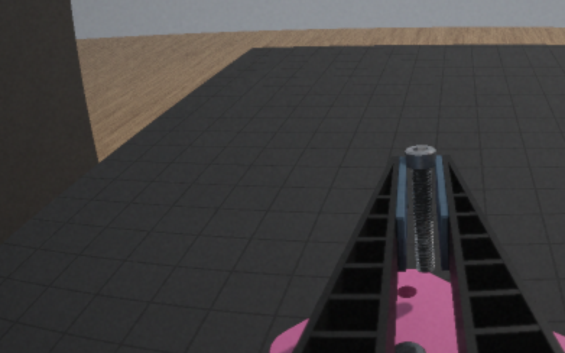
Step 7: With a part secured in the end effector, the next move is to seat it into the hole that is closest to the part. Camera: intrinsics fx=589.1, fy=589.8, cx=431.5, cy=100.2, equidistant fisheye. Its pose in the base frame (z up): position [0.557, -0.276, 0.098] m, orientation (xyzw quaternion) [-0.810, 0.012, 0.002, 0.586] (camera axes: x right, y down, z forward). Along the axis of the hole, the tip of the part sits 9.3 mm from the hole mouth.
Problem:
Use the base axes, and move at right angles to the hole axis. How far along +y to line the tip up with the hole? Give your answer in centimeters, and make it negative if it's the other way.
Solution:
0.07
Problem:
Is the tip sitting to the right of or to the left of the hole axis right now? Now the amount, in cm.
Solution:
right, 0.63 cm
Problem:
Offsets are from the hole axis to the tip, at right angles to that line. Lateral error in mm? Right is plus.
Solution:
6.3 mm
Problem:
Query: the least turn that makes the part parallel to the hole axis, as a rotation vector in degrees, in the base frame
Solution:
[8, 1, 0]
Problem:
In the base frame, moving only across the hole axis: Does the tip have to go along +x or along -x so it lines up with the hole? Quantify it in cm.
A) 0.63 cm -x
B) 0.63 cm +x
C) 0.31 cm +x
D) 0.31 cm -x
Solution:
A
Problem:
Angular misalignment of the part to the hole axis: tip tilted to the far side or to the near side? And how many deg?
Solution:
near side, 7.6 degrees
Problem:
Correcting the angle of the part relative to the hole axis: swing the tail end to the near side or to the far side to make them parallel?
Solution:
near side
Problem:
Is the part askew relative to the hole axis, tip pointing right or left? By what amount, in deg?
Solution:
right, 0.7 degrees
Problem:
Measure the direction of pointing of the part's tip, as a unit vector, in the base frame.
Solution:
[0.02, -0.13, -0.99]
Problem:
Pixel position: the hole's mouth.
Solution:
(406, 291)
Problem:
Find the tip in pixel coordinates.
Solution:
(425, 269)
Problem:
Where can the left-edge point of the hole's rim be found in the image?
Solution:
(396, 292)
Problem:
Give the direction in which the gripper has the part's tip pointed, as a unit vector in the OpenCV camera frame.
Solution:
[0.04, 0.98, 0.19]
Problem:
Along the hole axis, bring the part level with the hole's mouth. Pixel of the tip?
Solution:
(426, 292)
